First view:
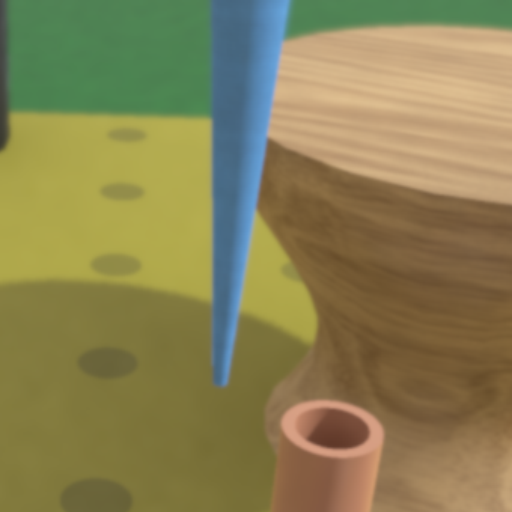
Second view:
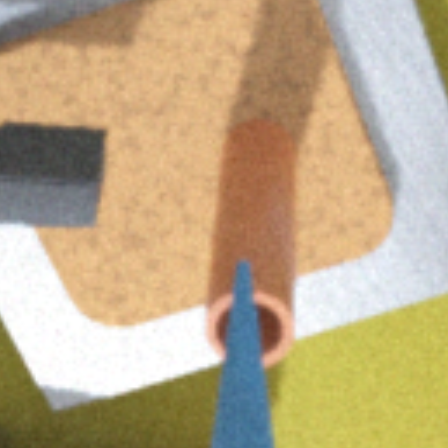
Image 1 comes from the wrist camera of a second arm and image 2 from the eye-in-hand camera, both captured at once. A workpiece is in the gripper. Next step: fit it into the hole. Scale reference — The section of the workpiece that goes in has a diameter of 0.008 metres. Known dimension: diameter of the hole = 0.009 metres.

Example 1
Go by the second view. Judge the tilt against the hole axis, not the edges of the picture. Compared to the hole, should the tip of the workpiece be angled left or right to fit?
Right.
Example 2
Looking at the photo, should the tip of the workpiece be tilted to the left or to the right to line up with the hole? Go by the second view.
To the right.
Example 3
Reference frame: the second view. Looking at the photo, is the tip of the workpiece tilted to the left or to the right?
To the left.
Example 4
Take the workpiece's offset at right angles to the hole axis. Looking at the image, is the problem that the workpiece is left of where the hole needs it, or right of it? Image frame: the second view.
It's left of it.
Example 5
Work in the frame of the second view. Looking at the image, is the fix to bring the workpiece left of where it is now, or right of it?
The fix is to bring it right.
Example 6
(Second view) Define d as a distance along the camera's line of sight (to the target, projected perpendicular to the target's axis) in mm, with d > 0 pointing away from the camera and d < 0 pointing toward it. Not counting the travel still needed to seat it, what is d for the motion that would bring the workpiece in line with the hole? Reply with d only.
14.3
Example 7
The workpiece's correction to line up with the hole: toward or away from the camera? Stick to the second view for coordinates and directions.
Away
